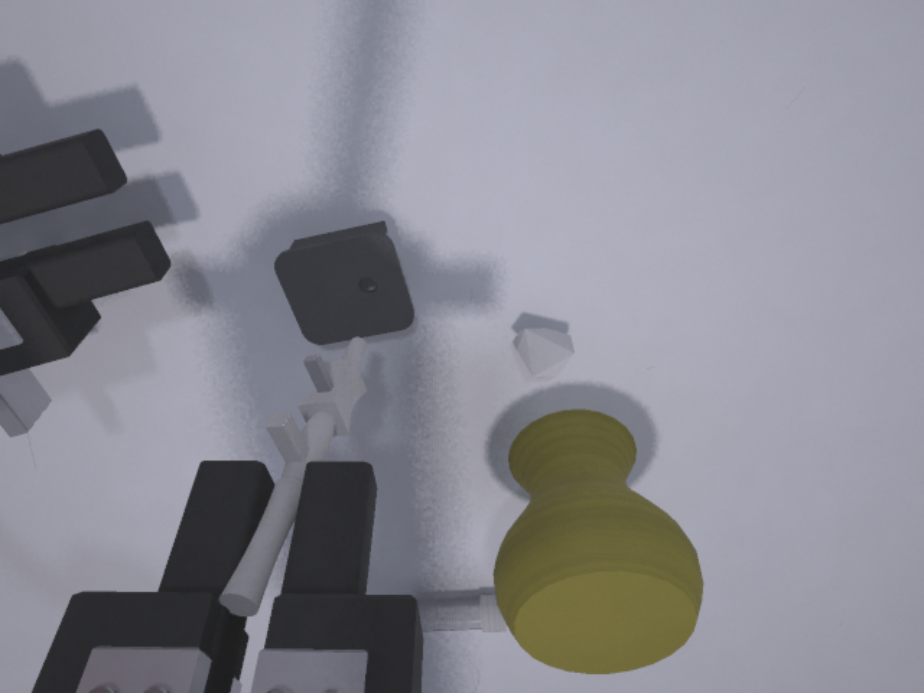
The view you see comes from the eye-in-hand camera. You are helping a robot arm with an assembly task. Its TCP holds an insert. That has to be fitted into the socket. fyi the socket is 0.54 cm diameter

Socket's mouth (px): (367, 285)
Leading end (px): (358, 344)
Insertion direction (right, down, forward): [0.03, -0.56, 0.83]
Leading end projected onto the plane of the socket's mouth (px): (370, 305)
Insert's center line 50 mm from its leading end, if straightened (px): (320, 476)

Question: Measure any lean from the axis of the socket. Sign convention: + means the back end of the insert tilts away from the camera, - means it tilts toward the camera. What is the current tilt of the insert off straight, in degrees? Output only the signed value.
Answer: +4

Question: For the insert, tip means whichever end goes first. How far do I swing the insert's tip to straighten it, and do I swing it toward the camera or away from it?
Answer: 4°, away from the camera

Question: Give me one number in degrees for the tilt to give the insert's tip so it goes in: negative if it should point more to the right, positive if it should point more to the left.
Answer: +5°

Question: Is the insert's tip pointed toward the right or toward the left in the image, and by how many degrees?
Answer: Toward the right, 5°

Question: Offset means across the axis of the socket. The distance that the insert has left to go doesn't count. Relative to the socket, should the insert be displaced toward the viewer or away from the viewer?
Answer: Toward the viewer

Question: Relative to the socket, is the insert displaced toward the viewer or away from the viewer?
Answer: Away from the viewer
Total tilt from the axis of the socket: 7°
